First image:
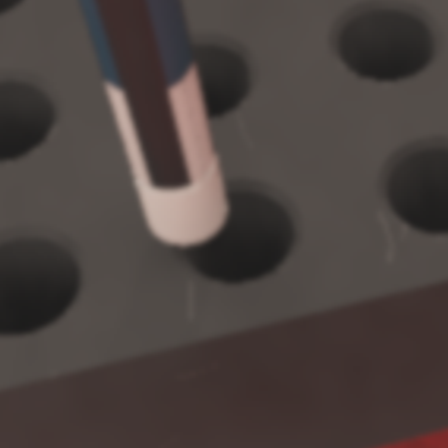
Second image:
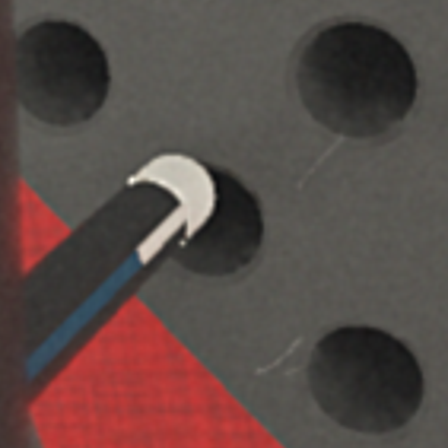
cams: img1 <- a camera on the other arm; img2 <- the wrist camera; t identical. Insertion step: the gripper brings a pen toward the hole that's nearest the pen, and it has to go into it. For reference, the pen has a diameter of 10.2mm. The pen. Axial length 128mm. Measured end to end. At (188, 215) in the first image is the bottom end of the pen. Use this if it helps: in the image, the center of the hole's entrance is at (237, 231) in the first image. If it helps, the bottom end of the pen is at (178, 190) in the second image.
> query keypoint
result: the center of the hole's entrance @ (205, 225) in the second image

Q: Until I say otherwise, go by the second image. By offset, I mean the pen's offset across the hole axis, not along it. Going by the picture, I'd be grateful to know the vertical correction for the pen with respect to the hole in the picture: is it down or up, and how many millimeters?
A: Down, 5 mm
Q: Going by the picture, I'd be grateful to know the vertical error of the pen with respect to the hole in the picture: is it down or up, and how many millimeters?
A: Up, 5 mm
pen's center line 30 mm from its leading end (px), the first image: (148, 63)
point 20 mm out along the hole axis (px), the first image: (218, 139)
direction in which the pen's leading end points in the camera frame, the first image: [-0.05, 0.56, 0.83]
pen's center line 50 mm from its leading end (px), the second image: (38, 324)
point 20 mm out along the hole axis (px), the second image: (160, 274)
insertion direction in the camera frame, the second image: [0.44, -0.19, 0.88]
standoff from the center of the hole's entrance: 3 mm
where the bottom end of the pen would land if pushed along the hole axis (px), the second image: (184, 184)
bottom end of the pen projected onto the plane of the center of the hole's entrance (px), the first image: (191, 228)
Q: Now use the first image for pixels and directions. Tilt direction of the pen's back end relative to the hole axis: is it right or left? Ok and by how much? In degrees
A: 0 deg
